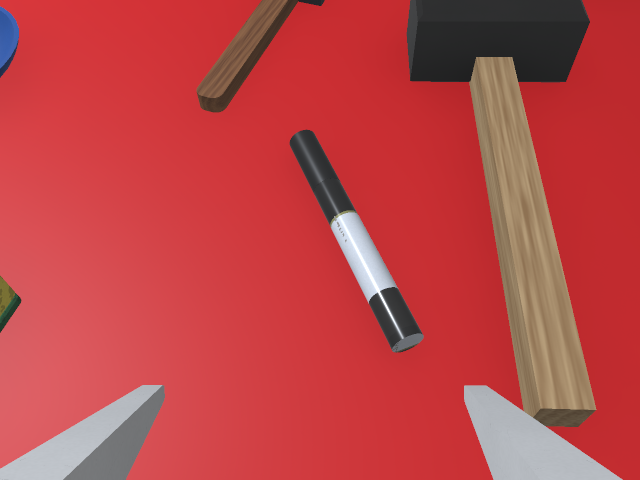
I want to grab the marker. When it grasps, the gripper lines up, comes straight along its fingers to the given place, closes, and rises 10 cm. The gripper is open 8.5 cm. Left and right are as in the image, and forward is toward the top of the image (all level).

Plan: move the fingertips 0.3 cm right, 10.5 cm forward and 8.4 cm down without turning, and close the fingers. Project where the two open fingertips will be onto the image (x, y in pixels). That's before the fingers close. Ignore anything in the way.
[243, 251] and [411, 251]

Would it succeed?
Yes.
